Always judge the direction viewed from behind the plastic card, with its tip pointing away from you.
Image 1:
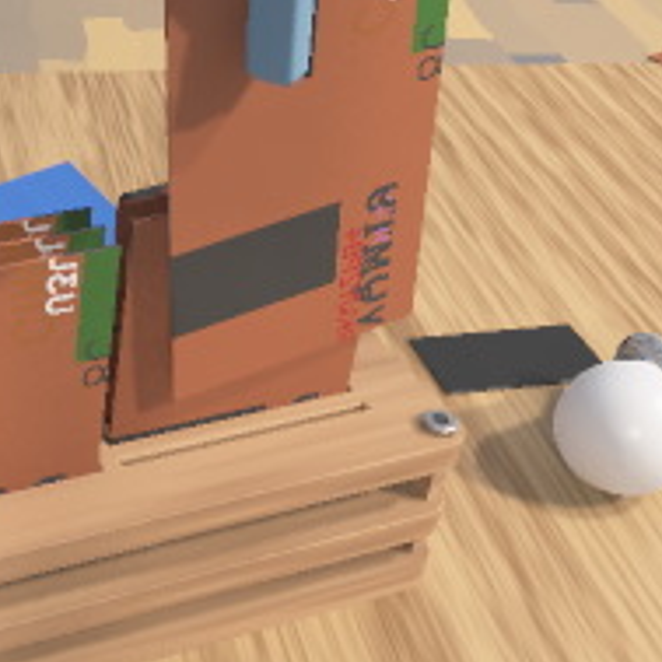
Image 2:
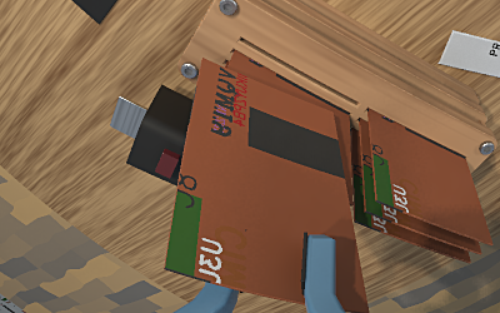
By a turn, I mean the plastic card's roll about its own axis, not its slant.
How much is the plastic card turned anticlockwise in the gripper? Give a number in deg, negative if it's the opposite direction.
-31

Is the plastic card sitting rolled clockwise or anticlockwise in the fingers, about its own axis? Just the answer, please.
Clockwise
